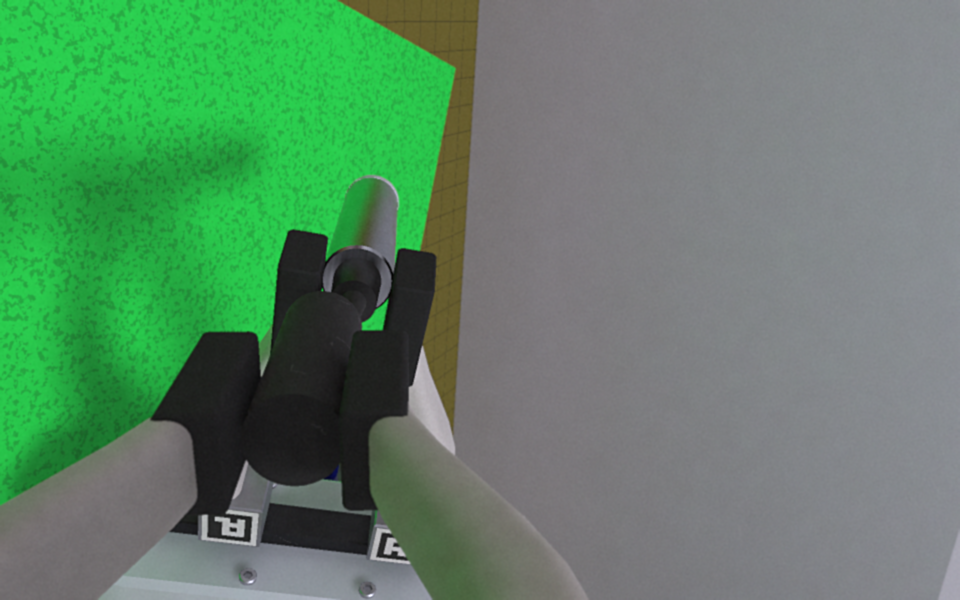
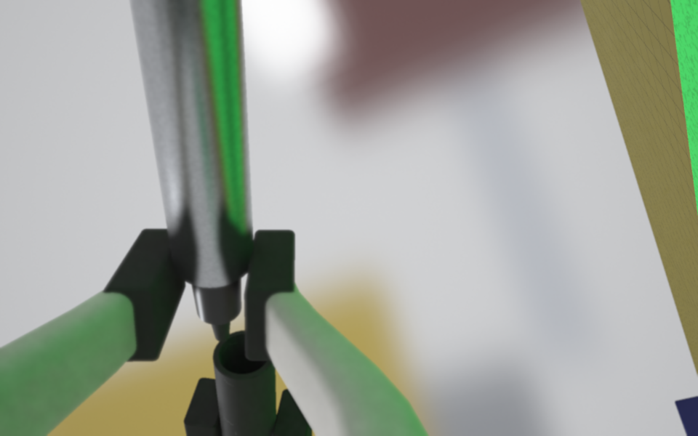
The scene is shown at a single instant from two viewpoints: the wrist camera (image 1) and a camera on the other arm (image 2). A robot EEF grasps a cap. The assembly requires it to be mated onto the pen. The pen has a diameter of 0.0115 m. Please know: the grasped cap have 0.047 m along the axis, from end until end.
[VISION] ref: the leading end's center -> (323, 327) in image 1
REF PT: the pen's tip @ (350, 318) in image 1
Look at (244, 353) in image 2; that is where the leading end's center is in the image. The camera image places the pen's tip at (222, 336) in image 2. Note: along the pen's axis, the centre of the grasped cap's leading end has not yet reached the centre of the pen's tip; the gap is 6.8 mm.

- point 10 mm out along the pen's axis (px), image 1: (347, 336)
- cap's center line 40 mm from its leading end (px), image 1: (299, 419)
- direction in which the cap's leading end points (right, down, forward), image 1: [-0.08, -0.33, 0.94]
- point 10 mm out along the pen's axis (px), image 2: (224, 361)
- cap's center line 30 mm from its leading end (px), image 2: (248, 419)
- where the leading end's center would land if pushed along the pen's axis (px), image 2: (242, 335)
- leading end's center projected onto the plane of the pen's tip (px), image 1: (326, 315)
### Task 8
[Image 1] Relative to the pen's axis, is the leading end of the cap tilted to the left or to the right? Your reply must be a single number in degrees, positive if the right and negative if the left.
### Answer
0
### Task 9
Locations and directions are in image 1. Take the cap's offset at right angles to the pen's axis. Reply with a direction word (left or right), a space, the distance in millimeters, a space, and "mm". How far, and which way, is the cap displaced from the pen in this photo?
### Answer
left 5 mm
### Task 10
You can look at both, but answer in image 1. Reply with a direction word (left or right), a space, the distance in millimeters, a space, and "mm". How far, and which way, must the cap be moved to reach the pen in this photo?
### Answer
right 5 mm
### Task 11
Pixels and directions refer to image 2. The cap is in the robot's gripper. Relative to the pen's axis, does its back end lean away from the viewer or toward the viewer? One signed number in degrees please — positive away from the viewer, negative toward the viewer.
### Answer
0
